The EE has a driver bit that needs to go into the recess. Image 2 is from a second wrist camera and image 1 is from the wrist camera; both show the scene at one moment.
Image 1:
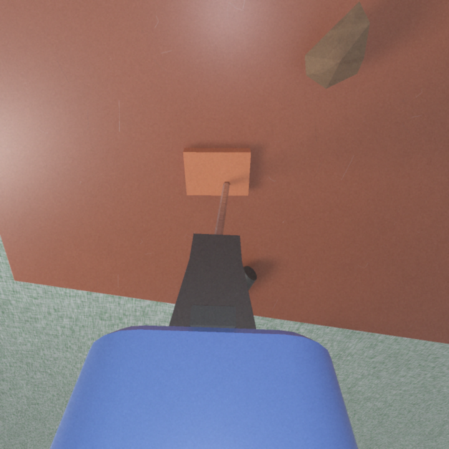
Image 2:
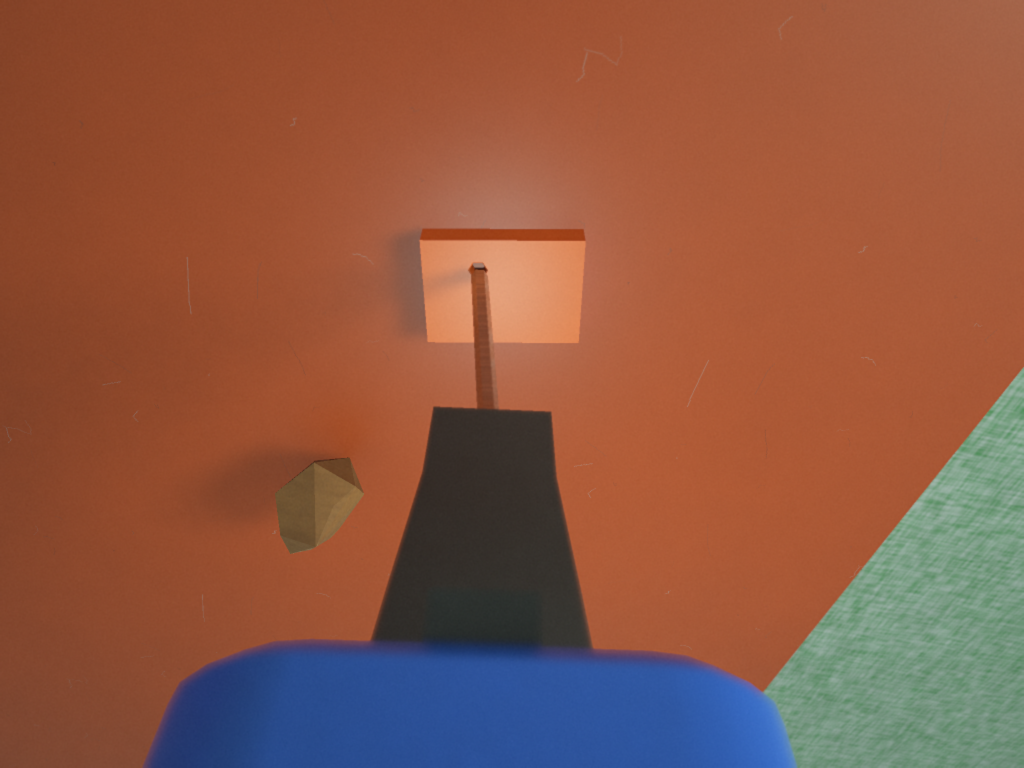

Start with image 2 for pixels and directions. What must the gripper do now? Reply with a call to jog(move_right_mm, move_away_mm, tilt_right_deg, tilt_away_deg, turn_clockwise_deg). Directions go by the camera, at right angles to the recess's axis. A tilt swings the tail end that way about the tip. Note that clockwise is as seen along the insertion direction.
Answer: jog(-0.5, -0.6, -4, -1, -3)
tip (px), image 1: [226, 185]
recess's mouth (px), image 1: [227, 184]
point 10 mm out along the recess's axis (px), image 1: [227, 191]
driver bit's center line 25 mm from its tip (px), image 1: [223, 204]
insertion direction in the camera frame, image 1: [0.01, -0.60, 0.80]
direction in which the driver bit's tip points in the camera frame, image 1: [0.08, -0.59, 0.81]
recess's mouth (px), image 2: [478, 270]
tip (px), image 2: [479, 275]
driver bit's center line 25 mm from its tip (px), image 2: [482, 326]
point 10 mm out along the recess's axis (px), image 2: [476, 288]
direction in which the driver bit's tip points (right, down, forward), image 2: [-0.07, -0.61, 0.79]
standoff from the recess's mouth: 2 mm
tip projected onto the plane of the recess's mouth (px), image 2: [479, 272]
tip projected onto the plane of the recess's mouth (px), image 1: [226, 183]
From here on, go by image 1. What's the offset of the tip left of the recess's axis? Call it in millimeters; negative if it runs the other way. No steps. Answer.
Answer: 0
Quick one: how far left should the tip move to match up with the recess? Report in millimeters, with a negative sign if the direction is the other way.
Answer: 0
